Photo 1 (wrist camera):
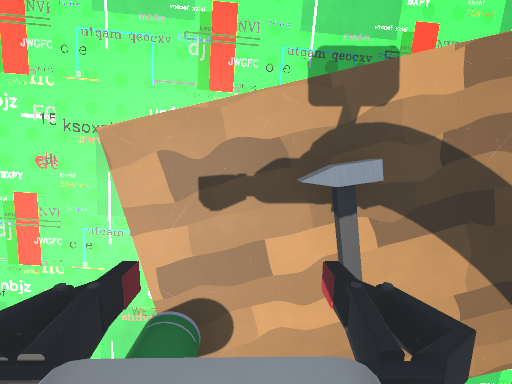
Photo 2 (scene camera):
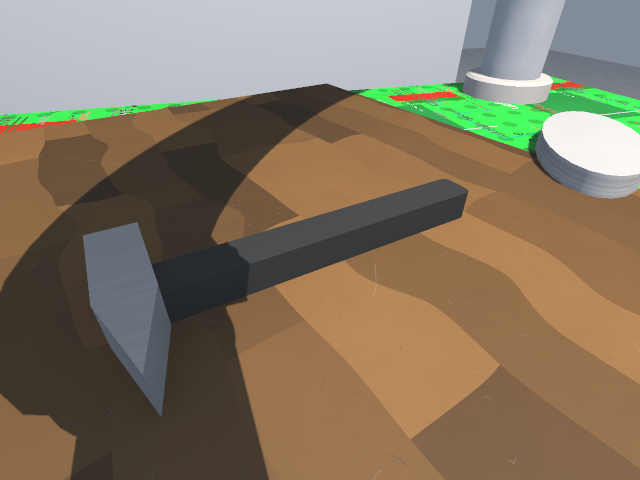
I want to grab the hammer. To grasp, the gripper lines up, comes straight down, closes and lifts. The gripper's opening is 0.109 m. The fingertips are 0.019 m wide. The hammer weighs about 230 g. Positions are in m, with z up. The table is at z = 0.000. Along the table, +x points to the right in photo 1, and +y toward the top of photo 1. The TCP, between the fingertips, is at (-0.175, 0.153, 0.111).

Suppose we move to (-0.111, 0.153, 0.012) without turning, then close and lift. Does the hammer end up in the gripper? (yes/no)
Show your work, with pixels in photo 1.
Open fingertips: (248, 224) and (354, 225)
Their height above the table: 0.012 m
Way in: a finger hits the hammer at (355, 235).
Answer: no
